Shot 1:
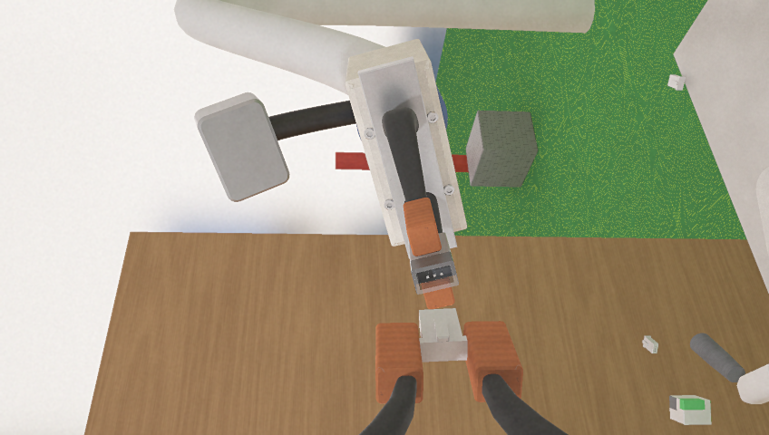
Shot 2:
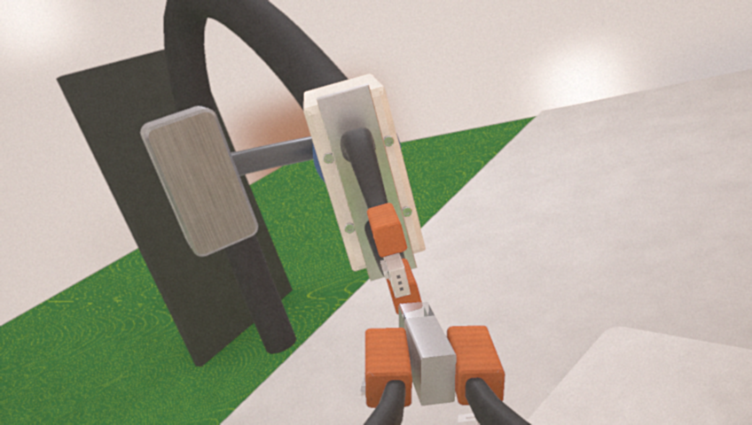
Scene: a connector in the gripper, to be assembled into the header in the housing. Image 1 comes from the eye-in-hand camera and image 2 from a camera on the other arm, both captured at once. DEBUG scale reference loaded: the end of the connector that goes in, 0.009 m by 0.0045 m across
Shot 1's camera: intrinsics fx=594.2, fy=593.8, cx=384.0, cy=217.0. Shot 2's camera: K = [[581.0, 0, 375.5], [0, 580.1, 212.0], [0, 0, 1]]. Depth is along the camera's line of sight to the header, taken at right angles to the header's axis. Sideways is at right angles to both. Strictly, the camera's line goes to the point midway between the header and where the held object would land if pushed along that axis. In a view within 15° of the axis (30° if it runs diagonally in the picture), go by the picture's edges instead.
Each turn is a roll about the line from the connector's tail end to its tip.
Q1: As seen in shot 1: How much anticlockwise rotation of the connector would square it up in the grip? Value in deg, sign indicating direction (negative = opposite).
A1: -2

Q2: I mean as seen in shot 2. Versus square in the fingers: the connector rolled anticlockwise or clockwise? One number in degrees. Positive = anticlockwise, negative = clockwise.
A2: -2
